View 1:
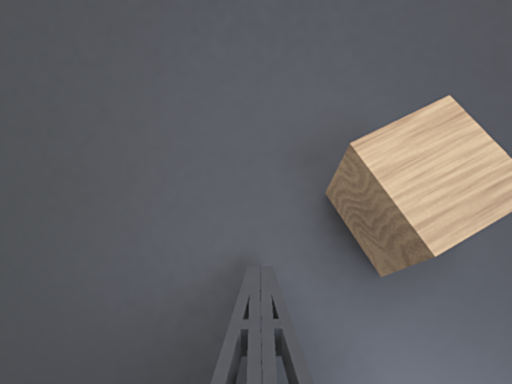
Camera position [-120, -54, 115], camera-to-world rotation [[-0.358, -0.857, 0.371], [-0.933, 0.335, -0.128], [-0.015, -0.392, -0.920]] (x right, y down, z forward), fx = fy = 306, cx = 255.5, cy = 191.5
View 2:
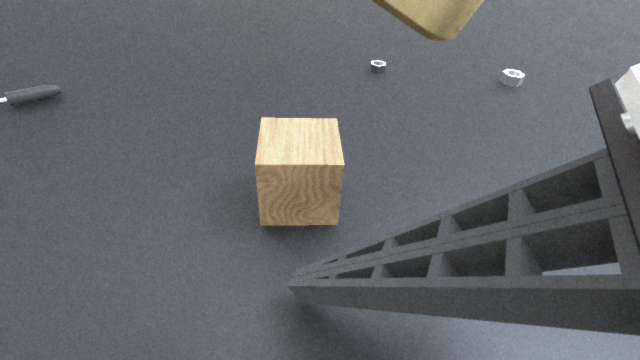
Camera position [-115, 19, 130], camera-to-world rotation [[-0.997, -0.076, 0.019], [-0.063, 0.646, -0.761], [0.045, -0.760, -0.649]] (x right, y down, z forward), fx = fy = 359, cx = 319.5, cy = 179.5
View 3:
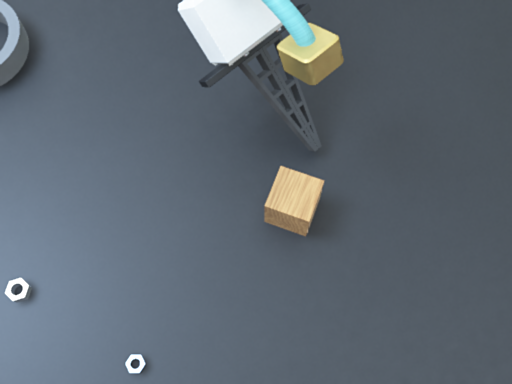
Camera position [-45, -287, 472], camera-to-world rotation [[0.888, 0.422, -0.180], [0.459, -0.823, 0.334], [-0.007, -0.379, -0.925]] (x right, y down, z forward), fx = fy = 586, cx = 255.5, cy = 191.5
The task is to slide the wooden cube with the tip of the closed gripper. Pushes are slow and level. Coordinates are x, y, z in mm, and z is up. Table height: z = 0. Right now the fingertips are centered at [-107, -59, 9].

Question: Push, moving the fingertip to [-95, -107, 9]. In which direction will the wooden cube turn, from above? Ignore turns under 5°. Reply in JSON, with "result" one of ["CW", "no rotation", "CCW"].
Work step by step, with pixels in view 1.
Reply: The push goes from [260, 278] to [368, 197].
In view 1, it goes mostly right.
The center of mass is at [412, 192]. Projected to the push's height, it's at [400, 203].
The push's line passes above the center of mass.
Pushing right, above the center of mass, turns it clockwise.
Answer: {"result": "CW"}

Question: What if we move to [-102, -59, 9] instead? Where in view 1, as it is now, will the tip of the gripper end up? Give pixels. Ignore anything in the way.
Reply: [254, 263]

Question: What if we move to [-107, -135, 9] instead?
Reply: [452, 201]
